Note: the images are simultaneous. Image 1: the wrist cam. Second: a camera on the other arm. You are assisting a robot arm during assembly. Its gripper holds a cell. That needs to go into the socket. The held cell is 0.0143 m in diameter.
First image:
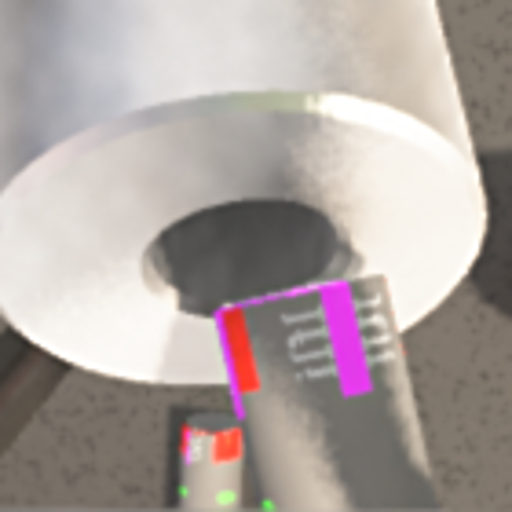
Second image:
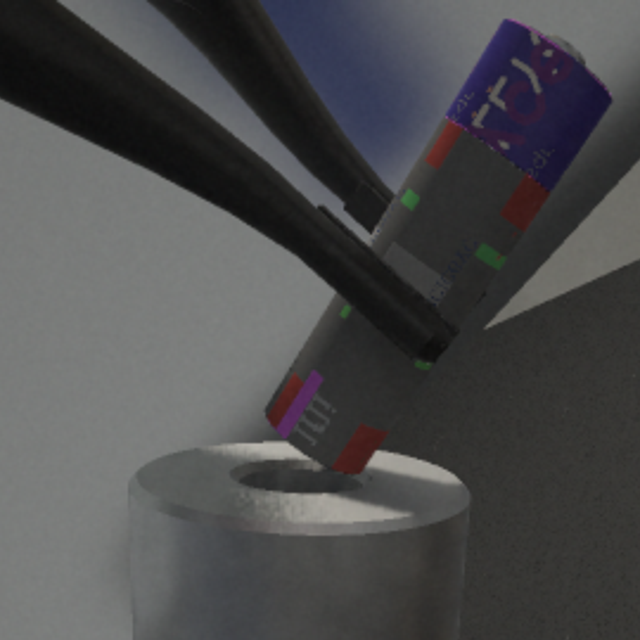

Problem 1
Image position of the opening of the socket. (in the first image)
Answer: [248, 262]
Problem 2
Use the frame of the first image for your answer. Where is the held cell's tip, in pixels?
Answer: [299, 291]
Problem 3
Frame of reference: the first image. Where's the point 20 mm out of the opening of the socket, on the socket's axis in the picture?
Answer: [280, 480]
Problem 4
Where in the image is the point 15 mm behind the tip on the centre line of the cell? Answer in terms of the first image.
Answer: [339, 470]
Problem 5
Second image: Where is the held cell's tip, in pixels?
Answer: [313, 441]
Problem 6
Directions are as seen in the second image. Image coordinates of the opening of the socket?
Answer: [301, 475]
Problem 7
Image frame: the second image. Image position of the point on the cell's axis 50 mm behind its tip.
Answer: [560, 58]
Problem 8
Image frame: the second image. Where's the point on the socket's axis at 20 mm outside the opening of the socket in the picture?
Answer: [306, 305]
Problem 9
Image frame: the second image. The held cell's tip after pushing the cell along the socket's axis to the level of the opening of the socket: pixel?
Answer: [312, 469]
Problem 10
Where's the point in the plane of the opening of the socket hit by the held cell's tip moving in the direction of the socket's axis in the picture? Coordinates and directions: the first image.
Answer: [293, 255]
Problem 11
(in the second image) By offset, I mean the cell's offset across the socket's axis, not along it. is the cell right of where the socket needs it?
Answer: yes
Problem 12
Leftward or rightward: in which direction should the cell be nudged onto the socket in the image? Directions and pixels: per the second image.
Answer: Leftward
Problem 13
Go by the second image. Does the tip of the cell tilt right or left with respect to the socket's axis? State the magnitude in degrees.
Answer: Left, 29 degrees
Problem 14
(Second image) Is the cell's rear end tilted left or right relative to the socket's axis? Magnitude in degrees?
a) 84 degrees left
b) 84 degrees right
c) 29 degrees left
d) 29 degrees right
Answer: d
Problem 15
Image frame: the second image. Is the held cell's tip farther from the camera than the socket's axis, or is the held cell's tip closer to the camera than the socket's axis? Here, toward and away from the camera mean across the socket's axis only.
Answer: Farther
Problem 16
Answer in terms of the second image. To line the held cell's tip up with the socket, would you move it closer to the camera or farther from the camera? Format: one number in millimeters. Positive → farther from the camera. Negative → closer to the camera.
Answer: -3.5
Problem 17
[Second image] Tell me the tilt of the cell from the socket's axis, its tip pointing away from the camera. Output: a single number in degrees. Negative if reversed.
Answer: 8
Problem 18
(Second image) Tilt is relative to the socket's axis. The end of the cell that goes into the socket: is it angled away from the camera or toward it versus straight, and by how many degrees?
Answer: Away from the camera, 8°
